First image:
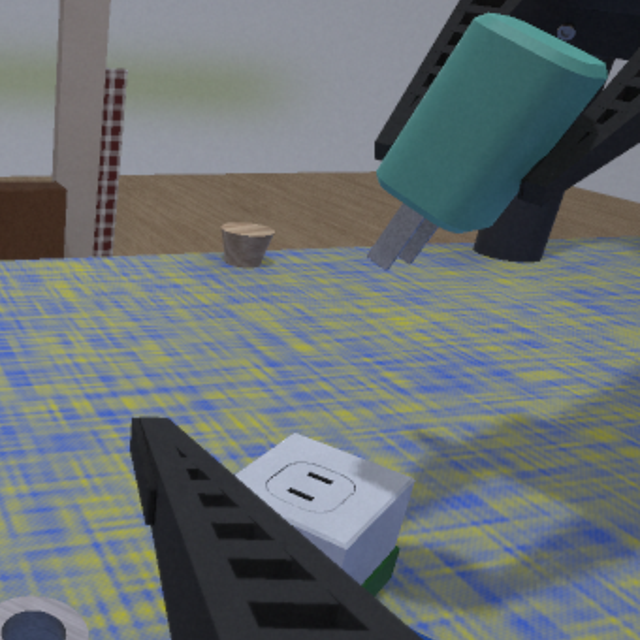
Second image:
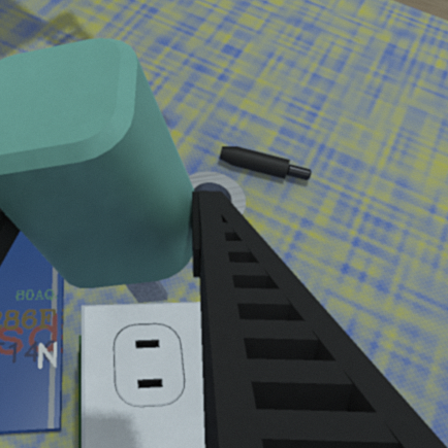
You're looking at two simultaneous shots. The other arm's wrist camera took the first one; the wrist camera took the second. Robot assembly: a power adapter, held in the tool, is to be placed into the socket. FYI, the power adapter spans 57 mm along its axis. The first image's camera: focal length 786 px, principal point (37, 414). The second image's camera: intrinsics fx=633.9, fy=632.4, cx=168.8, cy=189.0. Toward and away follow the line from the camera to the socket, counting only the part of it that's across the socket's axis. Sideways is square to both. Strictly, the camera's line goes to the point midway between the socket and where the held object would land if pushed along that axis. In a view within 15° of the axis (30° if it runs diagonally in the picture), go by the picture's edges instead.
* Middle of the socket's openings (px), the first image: (310, 486)
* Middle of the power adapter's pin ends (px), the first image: (388, 260)
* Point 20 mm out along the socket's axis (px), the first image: (324, 426)
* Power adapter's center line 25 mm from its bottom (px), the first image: (450, 173)
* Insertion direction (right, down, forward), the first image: [-0.04, 0.89, 0.46]
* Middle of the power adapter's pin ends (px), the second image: (154, 272)
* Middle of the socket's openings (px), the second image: (148, 363)
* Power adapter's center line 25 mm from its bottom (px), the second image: (115, 210)
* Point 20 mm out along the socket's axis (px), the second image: (153, 335)
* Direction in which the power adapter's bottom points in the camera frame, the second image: [0.27, 0.56, 0.78]
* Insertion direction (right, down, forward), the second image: [-0.10, 0.61, 0.79]
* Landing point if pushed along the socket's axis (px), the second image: (136, 385)
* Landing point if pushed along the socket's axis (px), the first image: (333, 482)
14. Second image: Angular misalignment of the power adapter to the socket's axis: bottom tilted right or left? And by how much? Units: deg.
20.7 degrees right
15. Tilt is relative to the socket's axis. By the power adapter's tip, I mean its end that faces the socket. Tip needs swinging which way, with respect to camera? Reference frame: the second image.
Toward the camera.
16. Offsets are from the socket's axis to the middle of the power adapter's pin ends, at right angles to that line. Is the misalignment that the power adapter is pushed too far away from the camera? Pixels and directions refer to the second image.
No
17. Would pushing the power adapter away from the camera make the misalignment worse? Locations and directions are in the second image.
No
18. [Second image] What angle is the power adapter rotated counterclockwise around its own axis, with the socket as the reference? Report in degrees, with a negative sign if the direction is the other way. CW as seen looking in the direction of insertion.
-6.3
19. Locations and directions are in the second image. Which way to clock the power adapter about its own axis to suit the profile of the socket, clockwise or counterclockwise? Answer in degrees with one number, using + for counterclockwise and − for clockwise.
6.3
